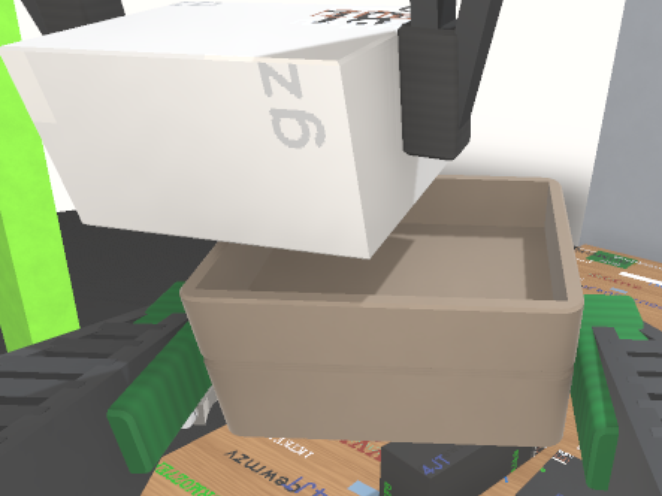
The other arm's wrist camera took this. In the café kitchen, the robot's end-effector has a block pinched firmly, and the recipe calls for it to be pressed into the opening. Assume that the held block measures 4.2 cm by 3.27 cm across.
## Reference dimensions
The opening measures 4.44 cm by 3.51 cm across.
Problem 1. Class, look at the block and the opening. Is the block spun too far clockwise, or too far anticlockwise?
clockwise
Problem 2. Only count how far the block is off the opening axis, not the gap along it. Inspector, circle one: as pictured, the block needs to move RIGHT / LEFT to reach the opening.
Right
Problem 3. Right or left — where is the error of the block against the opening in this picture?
Left
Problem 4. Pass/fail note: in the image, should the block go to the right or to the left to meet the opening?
To the right
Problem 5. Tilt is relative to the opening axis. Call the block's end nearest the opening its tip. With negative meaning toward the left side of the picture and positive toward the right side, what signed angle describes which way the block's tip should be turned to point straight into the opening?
-2°
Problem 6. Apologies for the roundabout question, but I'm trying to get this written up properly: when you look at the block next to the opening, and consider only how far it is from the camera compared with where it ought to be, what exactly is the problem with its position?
It's too far from the camera
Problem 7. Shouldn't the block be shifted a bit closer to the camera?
Yes
